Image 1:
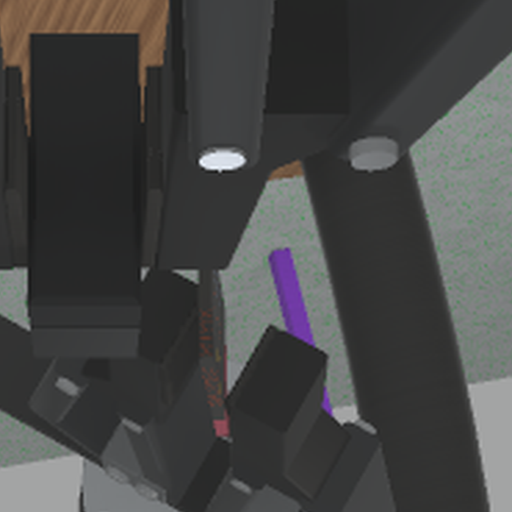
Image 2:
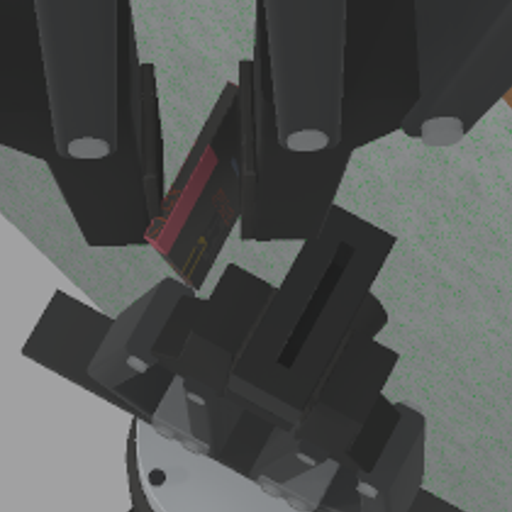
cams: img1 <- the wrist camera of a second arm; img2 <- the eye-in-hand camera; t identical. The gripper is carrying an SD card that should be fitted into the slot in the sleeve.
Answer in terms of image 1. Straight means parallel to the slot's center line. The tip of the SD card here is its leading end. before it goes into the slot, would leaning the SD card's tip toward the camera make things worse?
no

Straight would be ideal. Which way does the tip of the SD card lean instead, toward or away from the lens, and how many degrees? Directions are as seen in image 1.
Away from the lens, 8.2°

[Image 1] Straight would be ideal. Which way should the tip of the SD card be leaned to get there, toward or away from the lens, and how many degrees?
Toward the lens, 8.2°

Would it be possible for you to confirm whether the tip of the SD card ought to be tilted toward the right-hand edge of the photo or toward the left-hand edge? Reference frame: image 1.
It ought to be tilted toward the right-hand edge.

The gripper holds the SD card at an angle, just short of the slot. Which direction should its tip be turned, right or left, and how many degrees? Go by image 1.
Right, 10.2 degrees

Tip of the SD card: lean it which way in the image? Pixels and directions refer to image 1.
Right

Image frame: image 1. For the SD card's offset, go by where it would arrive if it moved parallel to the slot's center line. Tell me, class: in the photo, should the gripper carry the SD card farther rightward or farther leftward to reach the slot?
It should carry it farther leftward.
